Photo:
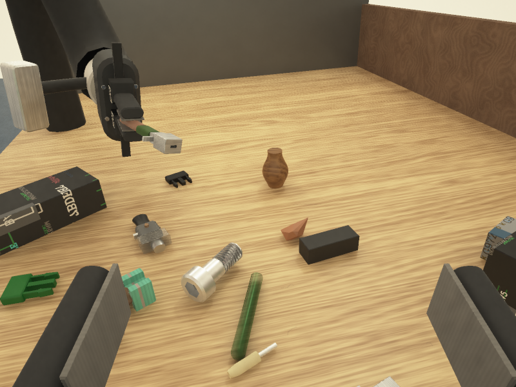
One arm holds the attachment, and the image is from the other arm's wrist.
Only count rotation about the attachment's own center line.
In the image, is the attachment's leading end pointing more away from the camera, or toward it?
toward
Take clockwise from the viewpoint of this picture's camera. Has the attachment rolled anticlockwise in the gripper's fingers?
no
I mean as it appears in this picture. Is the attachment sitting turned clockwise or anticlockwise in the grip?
clockwise
